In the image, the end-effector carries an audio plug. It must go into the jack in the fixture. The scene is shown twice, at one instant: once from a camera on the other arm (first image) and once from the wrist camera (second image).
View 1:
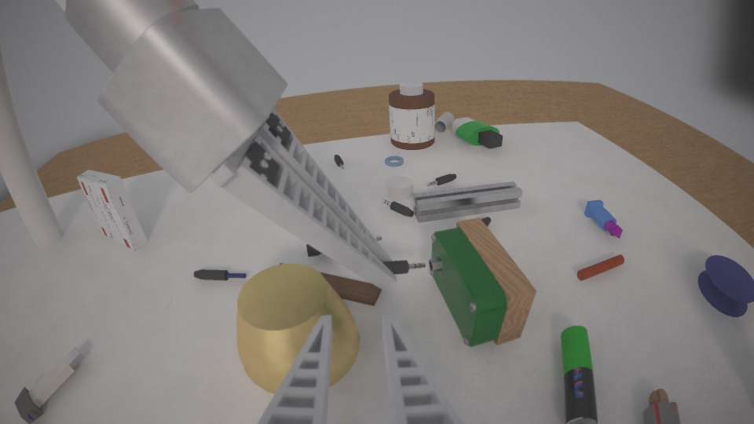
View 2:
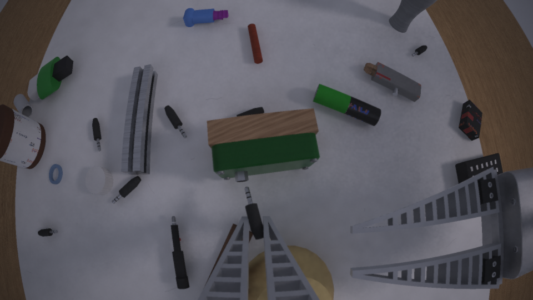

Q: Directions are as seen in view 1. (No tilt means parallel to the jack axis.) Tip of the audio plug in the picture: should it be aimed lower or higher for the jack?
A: higher
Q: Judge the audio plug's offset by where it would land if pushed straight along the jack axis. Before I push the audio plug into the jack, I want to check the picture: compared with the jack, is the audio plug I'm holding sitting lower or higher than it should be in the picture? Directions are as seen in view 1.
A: higher
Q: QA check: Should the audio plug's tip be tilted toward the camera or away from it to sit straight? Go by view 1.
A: The tip should be tilted 15.0° toward the camera.
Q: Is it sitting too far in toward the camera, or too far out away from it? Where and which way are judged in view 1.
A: Too far in toward the camera
